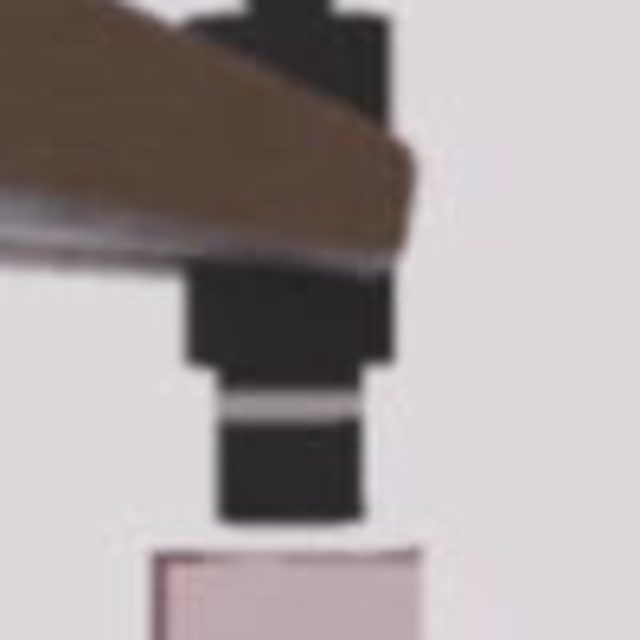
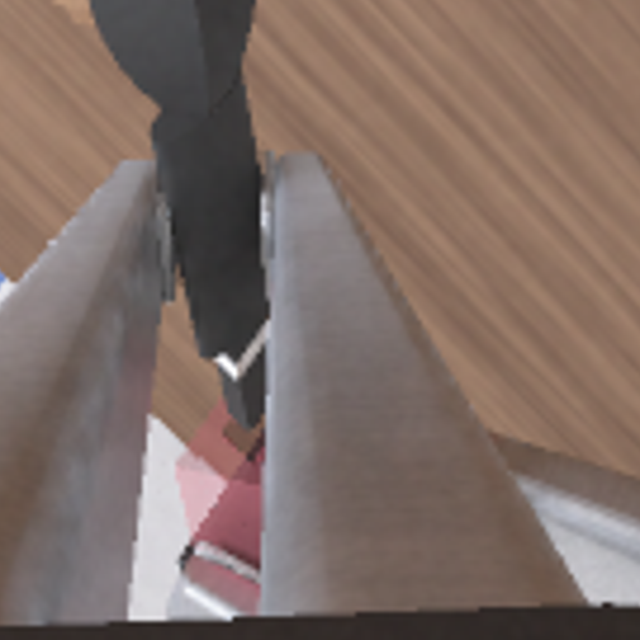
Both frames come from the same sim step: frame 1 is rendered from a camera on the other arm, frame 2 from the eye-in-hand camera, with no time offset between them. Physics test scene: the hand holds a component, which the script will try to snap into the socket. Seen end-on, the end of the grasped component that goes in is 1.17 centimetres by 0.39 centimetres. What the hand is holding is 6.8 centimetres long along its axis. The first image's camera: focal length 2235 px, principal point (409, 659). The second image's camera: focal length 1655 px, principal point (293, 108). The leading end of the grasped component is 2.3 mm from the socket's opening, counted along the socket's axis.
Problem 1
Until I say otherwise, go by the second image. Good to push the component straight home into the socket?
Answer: Yes. It's lined up and straight, so slide it straight in.
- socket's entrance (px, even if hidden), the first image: (290, 555)
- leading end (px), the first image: (292, 526)
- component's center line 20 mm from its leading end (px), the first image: (289, 271)
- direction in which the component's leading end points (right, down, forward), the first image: [0.01, 1.00, -0.03]
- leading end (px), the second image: (257, 398)
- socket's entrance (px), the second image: (260, 414)
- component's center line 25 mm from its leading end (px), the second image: (221, 219)
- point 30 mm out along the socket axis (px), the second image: (216, 198)
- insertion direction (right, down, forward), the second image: [0.14, 0.85, 0.51]
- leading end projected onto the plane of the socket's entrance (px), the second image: (260, 413)
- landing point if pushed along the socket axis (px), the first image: (292, 555)
